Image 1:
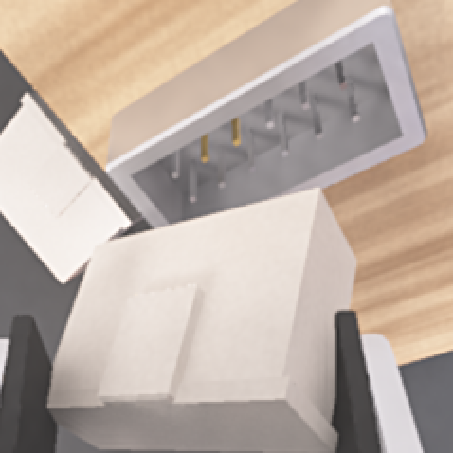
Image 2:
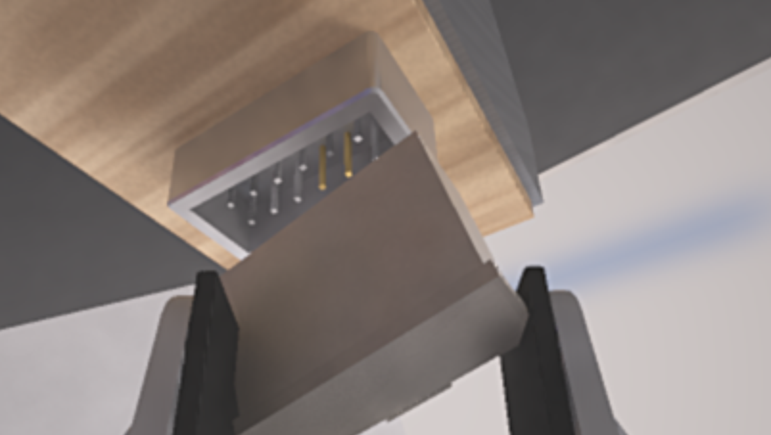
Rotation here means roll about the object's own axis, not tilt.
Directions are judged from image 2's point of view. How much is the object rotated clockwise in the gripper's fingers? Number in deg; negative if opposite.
-33
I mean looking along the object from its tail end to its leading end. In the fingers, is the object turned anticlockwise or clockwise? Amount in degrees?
anticlockwise, 33°
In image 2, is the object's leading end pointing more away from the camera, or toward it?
away
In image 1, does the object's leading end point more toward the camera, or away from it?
away
